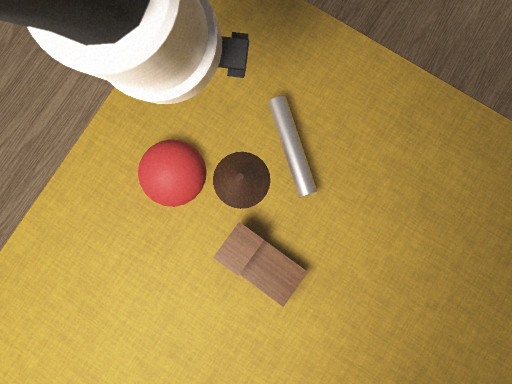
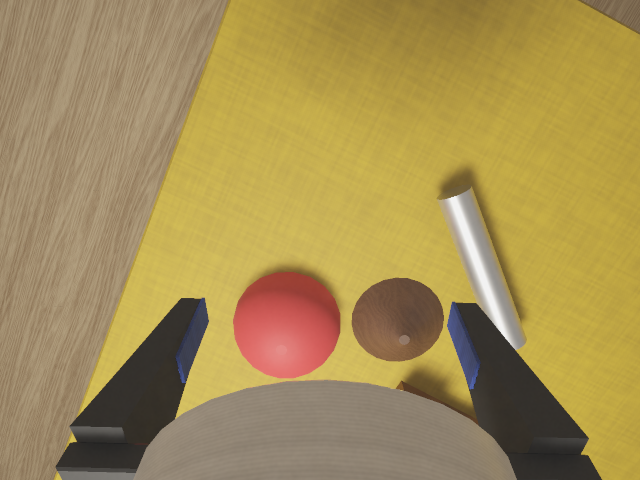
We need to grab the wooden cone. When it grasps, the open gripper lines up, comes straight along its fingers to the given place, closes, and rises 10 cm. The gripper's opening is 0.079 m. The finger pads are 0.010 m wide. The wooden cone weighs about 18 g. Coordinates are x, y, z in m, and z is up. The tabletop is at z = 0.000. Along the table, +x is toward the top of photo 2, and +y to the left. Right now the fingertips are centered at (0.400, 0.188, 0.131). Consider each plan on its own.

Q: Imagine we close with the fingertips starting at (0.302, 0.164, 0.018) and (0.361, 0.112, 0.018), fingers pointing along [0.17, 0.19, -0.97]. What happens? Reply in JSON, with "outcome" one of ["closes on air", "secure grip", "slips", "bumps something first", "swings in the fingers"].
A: {"outcome": "slips"}

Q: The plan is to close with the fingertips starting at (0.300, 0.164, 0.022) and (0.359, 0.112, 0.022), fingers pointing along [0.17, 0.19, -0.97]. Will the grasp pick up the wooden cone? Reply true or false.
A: false
